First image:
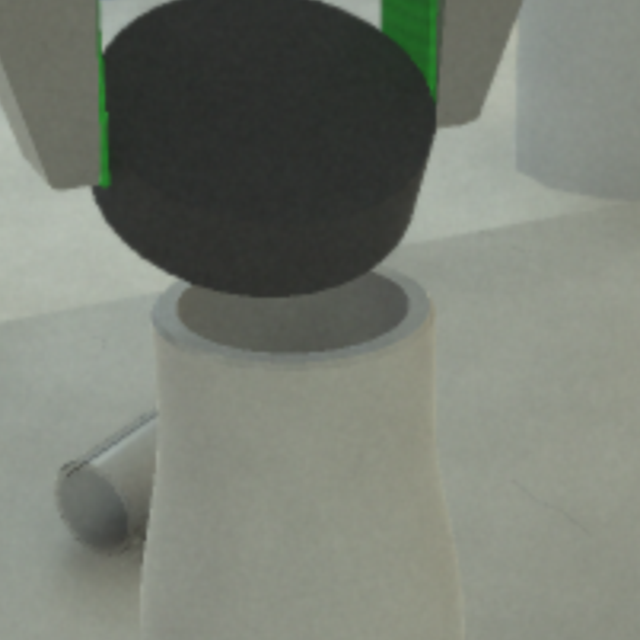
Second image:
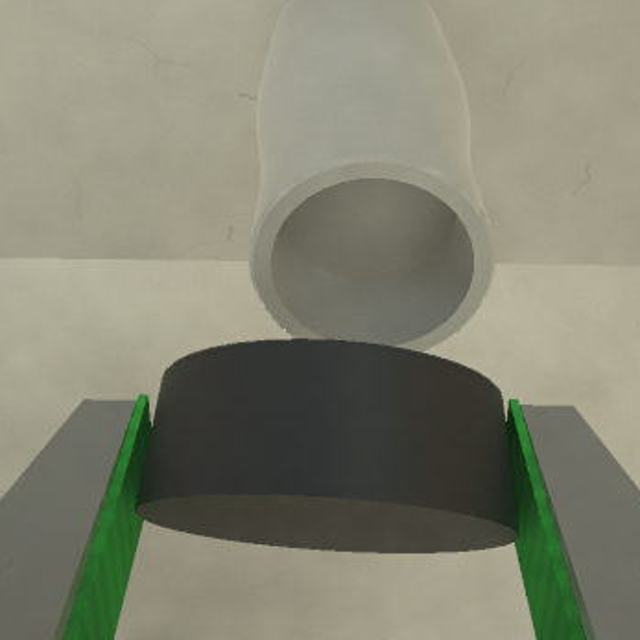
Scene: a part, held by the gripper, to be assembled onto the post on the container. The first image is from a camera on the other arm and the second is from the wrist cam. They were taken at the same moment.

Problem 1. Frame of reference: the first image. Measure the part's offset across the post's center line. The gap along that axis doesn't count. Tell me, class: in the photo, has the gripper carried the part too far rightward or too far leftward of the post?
It has carried it too far leftward.
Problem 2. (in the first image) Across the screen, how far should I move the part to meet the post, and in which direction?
5 mm to the right
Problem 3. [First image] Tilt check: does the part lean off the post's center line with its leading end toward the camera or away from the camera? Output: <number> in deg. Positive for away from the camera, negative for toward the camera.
26
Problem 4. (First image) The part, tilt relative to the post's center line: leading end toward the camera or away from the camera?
Away
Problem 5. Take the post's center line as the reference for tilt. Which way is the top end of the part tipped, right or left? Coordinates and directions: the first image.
It's tipped right.
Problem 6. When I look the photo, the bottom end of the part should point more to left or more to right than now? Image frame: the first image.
right
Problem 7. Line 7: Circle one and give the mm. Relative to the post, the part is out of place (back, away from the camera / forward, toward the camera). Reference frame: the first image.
Forward, toward the camera, 4 mm
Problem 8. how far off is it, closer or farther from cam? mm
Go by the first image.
closer, 4 mm
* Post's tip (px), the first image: (291, 303)
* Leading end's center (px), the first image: (251, 172)
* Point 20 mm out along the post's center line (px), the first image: (287, 159)
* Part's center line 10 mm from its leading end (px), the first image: (261, 114)
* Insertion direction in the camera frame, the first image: [0.07, 0.94, 0.34]
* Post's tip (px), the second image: (372, 266)
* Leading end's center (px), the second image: (331, 394)
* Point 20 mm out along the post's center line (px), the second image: (380, 382)
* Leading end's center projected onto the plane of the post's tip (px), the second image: (332, 277)
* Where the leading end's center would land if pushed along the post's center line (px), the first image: (256, 317)
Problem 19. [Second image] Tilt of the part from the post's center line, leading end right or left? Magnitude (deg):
3 deg right
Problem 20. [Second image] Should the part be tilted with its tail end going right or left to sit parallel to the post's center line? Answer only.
Right
